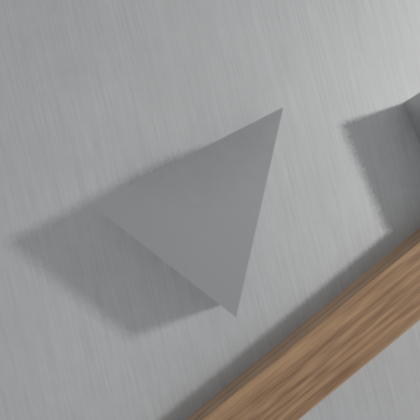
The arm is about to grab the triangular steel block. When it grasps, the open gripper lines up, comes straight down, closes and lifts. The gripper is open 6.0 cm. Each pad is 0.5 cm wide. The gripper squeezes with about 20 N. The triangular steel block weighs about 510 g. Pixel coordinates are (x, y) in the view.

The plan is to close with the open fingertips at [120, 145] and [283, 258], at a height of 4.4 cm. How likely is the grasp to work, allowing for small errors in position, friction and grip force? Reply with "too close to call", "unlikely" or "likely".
unlikely
